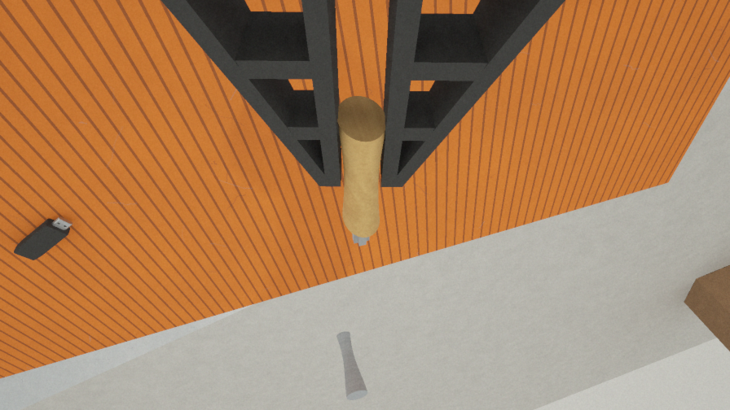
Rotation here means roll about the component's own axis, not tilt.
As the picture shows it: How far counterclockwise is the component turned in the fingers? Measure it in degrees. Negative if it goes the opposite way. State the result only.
14.3

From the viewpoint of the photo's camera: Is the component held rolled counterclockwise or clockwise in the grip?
counterclockwise

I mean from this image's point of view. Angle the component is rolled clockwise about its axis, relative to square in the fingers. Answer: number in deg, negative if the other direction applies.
-14.3
